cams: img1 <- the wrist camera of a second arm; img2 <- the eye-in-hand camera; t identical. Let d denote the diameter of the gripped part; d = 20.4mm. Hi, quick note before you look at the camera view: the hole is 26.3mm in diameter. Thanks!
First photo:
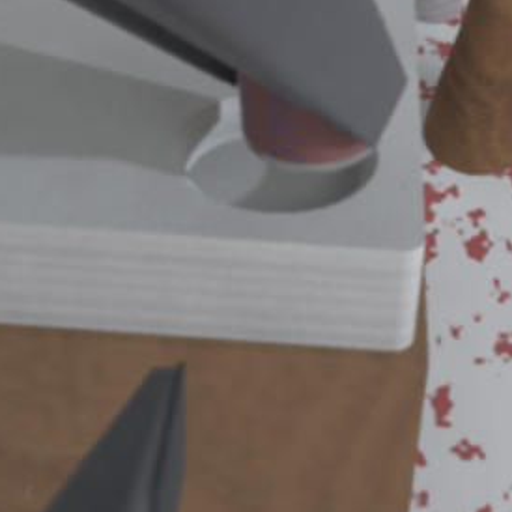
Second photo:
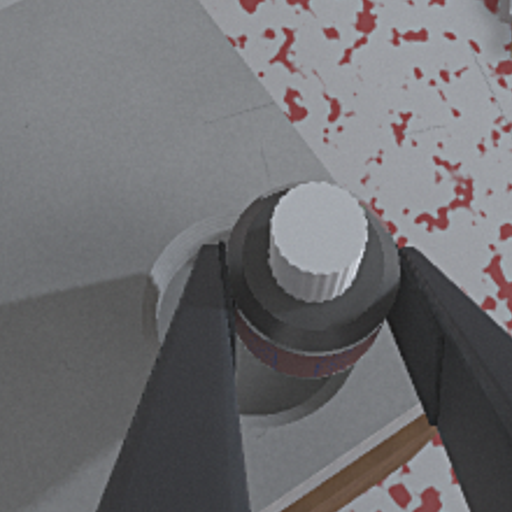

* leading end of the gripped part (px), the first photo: (314, 138)
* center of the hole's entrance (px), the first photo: (275, 149)
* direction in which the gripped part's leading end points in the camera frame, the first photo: [0.04, 0.83, 0.55]
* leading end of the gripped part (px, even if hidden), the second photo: (304, 301)
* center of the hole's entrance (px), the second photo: (251, 312)
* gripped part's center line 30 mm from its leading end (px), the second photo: (318, 234)
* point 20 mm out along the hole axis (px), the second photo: (262, 261)
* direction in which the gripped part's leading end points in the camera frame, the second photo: [0.07, 0.48, 0.88]
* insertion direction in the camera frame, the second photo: [0.01, 0.54, 0.84]
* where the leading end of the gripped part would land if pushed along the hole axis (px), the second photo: (300, 313)
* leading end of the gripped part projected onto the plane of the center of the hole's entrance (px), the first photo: (312, 166)
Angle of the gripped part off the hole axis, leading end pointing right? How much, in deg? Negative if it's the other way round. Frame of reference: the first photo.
5
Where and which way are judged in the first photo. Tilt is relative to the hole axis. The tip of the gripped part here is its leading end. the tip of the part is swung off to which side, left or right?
right
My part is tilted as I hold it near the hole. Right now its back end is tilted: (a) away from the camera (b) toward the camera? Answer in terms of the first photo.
b
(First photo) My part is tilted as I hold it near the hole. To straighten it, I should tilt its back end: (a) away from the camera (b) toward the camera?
a
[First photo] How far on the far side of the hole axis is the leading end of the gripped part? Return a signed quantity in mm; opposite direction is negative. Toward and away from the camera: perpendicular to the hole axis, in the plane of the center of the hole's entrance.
-4
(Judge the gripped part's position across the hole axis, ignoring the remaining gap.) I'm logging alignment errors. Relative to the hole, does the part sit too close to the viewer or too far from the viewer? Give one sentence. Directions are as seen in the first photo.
It sits too close to the viewer.
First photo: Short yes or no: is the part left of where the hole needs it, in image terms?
No
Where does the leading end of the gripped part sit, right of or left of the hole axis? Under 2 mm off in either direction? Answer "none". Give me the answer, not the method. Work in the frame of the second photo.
right
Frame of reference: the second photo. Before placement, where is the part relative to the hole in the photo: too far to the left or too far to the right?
It's too far to the right.
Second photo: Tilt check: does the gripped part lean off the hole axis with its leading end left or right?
right
